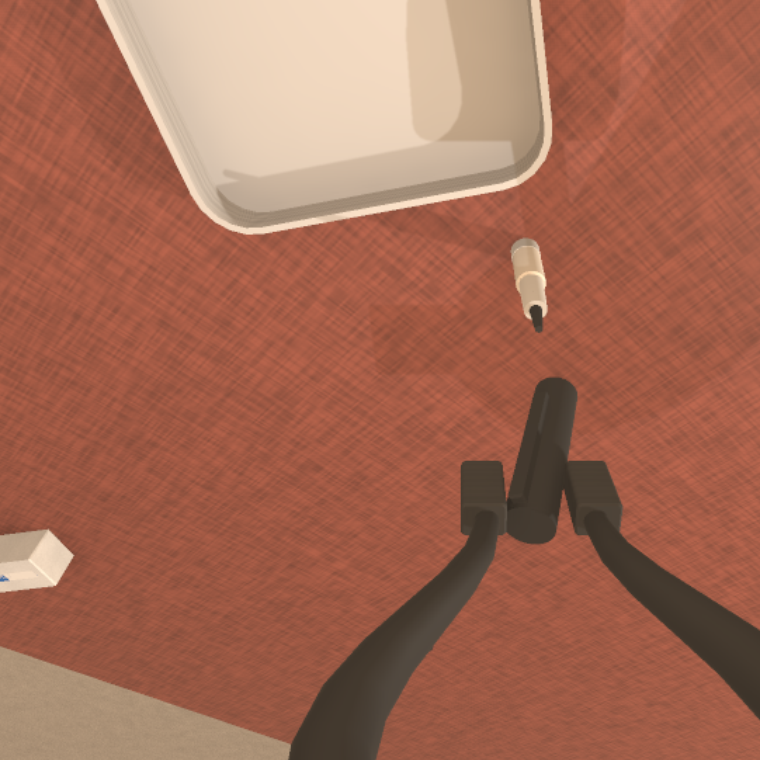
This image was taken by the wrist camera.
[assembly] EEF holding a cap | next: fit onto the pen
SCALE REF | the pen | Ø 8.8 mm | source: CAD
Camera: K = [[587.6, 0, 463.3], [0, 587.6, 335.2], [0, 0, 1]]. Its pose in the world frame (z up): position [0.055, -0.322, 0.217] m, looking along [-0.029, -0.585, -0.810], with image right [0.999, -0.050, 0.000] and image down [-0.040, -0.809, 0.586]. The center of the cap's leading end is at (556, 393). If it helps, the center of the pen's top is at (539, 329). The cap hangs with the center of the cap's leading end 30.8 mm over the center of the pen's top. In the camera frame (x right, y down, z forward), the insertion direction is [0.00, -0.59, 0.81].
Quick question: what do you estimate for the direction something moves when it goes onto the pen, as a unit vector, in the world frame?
[0.00, 0.00, -1.00]
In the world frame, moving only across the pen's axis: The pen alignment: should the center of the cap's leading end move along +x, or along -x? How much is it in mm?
1.6 mm -x
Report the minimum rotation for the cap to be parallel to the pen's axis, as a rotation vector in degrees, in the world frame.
[2, 15, 0]
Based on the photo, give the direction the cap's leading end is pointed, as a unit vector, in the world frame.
[0.25, -0.04, -0.97]
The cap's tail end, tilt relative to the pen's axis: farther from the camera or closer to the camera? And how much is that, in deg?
5 degrees closer
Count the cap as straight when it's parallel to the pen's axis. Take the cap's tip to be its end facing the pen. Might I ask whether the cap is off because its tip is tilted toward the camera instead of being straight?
No
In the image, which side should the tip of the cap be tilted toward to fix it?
Left
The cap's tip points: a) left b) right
b
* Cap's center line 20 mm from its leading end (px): (546, 443)
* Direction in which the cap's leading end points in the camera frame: [0.25, -0.54, 0.80]
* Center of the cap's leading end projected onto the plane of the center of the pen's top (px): (544, 329)
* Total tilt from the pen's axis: 15 degrees
